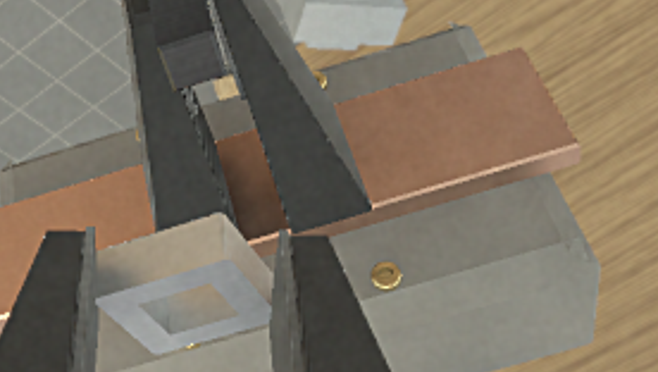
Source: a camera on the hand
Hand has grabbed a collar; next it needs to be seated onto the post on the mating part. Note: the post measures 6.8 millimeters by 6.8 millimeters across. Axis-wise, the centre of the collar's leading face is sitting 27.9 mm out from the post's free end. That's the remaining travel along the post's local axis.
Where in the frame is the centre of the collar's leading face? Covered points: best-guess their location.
[184, 262]
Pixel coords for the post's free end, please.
[193, 63]
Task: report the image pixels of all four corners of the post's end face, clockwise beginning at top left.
[162, 51], [210, 36], [223, 75], [176, 90]
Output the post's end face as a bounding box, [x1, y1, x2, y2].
[162, 36, 223, 90]
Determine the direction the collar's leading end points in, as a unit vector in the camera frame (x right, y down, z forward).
[-0.08, -0.73, 0.67]
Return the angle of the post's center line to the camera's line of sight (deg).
34.3°
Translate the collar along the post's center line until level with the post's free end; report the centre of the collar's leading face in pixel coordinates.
[156, 95]
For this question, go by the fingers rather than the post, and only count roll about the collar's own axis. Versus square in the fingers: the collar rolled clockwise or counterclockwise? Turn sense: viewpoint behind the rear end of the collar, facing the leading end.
Counterclockwise
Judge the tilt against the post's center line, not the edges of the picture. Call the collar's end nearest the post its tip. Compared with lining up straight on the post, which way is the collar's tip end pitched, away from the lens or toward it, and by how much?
Toward the lens, 15.3°
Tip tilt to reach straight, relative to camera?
15.3° away from the camera.
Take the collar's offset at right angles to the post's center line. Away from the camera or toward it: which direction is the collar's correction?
Toward the camera.
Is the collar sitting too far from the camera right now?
Yes
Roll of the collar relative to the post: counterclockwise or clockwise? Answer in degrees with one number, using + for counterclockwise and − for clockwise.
9.1
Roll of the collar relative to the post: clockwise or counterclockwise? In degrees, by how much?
Counterclockwise, 9.1°
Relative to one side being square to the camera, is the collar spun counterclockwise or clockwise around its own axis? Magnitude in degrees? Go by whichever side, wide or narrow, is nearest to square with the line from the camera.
Counterclockwise, 20.8°
